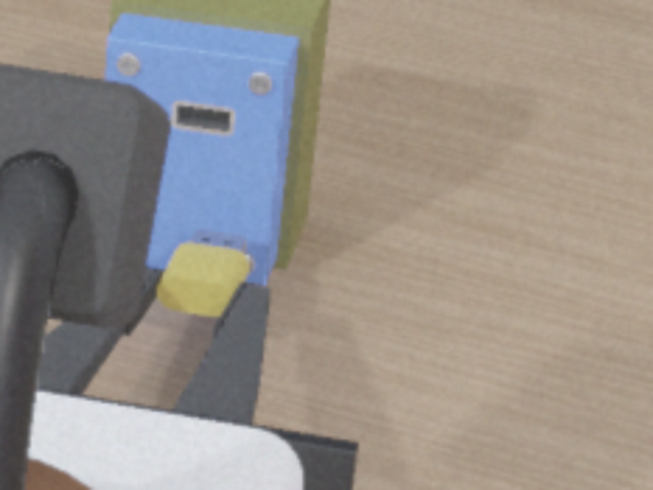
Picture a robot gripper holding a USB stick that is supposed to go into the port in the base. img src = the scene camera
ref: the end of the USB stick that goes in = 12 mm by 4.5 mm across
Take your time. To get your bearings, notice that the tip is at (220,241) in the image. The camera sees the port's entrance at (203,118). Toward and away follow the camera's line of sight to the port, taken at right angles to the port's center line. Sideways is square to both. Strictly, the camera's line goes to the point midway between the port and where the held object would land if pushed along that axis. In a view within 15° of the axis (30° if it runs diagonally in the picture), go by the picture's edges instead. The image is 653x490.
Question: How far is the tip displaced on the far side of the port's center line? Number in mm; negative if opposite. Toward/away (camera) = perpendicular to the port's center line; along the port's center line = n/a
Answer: 23

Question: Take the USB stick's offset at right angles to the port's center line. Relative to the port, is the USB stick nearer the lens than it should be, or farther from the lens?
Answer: Farther

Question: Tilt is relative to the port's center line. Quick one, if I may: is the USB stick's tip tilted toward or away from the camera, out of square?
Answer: Away

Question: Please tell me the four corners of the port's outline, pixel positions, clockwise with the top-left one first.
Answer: (177,104), (230,112), (229,132), (175,124)

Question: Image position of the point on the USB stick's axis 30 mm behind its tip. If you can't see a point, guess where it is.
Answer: (197,292)

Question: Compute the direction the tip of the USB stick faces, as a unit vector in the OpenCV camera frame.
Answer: [0.26, -0.37, 0.89]

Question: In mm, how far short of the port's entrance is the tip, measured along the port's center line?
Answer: 8 mm

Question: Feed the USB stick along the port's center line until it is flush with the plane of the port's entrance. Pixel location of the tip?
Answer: (226,227)

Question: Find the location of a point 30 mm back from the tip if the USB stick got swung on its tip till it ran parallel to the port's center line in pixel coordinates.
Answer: (195,298)
